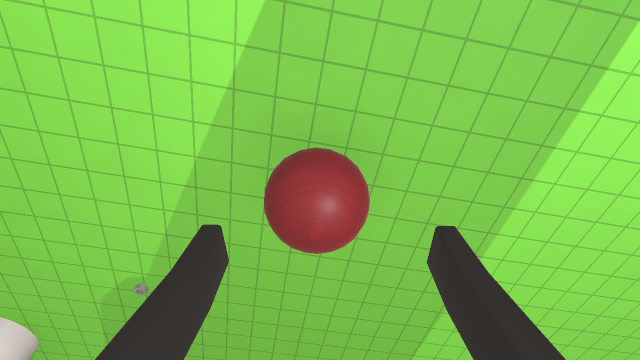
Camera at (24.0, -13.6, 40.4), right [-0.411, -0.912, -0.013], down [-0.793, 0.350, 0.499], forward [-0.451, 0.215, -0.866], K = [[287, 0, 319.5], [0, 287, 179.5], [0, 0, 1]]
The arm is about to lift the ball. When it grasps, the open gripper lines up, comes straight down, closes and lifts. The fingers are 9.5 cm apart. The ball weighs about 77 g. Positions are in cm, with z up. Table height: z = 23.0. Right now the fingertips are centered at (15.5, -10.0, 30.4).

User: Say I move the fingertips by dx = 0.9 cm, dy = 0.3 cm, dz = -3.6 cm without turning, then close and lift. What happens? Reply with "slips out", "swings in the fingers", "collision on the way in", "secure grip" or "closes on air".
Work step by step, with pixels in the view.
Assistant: Open fingertips: (229, 190) and (400, 191)
Their height above the table: 3.9 cm
Way in: clear.
The fingers overlap it by 2.4 cm from their tips.
Width at the pads: 5.9 cm
Once gripped, the pads press on it about 15° from head-on.
Weight: about 77 g
Center of mass: (316, 200), 1.1 cm horizontally from the middle of where it's gripped
The pads can hold that.
Answer: secure grip

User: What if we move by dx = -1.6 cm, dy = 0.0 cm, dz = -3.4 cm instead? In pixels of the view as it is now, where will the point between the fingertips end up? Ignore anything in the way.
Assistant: (337, 223)

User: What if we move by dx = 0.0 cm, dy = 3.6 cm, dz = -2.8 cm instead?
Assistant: (269, 230)

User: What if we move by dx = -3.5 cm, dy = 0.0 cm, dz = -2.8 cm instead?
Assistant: (350, 252)
